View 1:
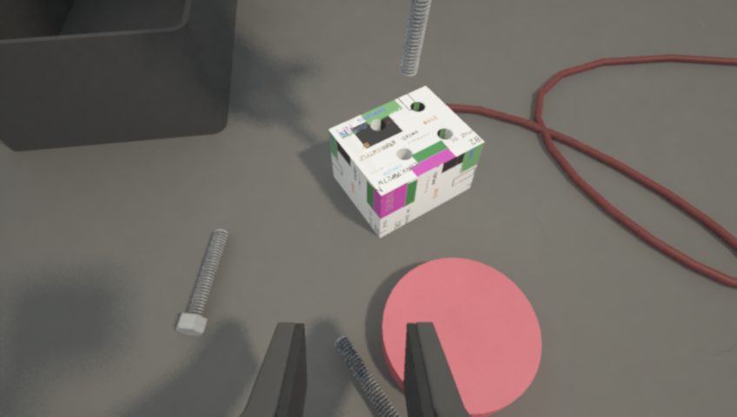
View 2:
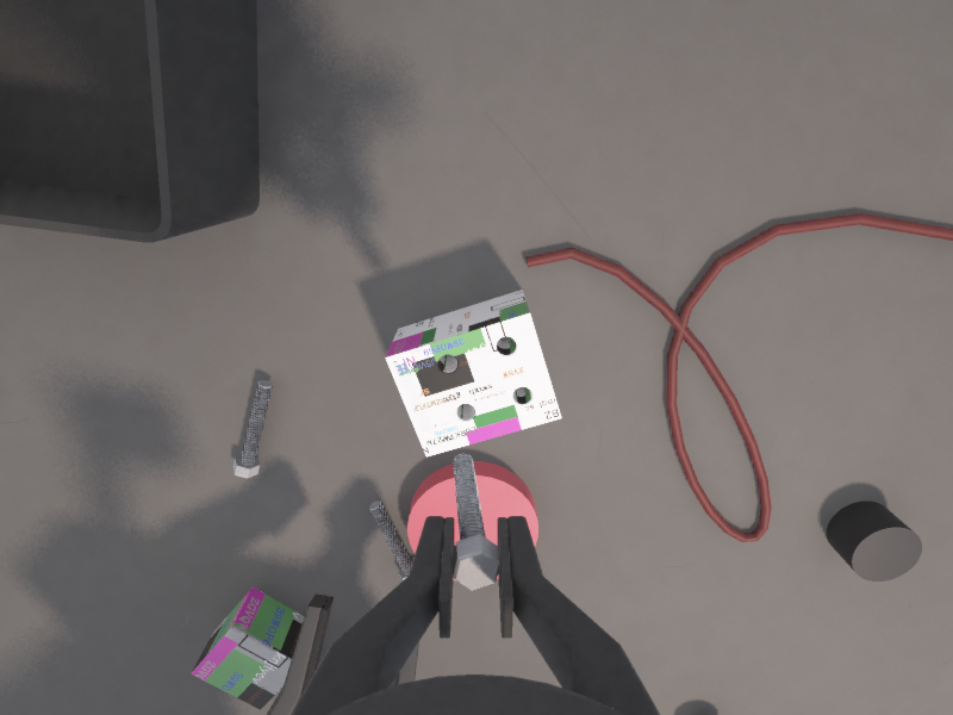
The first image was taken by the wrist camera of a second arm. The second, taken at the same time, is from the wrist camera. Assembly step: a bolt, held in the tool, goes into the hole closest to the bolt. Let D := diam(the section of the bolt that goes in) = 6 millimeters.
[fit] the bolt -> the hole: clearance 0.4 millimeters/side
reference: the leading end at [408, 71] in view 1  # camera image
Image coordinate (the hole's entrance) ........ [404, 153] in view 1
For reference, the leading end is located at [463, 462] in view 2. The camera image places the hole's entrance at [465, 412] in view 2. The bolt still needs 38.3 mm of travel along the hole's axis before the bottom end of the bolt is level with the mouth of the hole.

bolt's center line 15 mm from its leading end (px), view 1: [415, 31]
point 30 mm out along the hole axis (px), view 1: [409, 97]
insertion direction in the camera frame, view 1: [0.00, 0.56, 0.83]
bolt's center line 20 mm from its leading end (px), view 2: [468, 503]
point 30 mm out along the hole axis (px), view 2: [464, 457]
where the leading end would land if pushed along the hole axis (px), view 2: [465, 403]
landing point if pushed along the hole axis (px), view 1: [401, 147]

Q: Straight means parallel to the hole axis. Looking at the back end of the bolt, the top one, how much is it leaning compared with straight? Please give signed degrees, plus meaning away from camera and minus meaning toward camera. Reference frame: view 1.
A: +3°

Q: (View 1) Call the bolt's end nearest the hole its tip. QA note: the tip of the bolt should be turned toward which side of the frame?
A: Right

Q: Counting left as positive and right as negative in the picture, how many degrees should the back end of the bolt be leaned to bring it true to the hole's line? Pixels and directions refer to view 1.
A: 4°

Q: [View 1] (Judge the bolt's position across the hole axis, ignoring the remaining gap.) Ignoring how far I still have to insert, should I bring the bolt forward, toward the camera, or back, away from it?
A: I should bring it forward.

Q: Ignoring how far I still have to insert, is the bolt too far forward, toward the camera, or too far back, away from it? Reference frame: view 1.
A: It's too far back.
